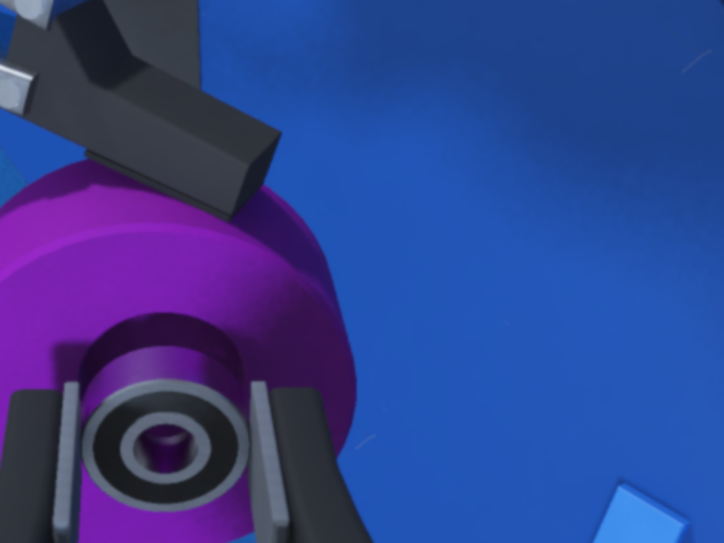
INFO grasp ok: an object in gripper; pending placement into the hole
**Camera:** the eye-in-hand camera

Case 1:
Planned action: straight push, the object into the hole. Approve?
Yes. It's lined up and straight, so guide it straight in.
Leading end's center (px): x=164, y=413
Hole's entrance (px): x=162, y=382
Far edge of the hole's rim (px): x=165, y=445
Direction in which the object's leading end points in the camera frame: [0.01, -0.47, 0.88]
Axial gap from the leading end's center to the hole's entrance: 7.6 mm
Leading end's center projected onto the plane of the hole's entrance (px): x=162, y=382
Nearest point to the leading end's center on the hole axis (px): x=164, y=413
